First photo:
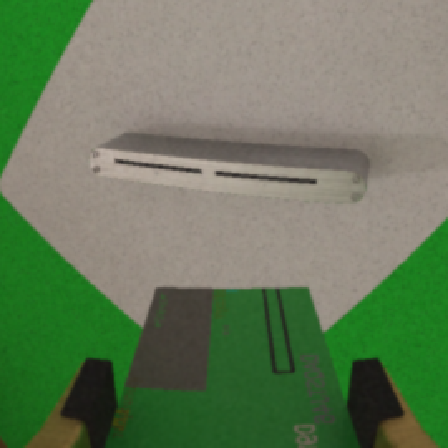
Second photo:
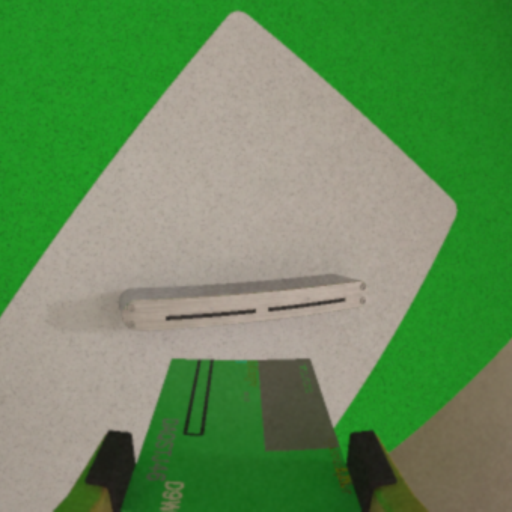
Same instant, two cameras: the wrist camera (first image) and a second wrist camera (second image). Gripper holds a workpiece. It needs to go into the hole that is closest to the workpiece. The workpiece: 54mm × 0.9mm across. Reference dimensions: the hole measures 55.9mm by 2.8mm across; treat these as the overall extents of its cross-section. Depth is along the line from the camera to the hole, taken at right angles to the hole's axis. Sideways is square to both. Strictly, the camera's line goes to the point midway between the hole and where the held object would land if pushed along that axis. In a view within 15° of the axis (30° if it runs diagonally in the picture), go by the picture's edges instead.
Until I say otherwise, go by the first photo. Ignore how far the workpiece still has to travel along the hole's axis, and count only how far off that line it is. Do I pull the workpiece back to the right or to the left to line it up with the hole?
left

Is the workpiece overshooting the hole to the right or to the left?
right

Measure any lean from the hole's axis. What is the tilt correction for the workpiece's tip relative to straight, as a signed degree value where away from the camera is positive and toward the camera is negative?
-15°

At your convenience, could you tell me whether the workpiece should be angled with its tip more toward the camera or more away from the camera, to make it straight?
Toward

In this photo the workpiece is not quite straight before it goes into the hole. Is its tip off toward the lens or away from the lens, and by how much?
Away from the lens, 15°

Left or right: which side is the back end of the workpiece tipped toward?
Right

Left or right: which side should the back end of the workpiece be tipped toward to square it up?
Left

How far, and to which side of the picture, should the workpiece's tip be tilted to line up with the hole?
13° to the right
